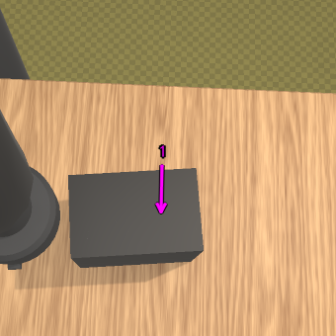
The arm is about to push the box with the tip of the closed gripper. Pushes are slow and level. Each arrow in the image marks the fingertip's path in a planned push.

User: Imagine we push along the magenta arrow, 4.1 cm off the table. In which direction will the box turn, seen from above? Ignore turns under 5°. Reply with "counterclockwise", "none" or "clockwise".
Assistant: clockwise
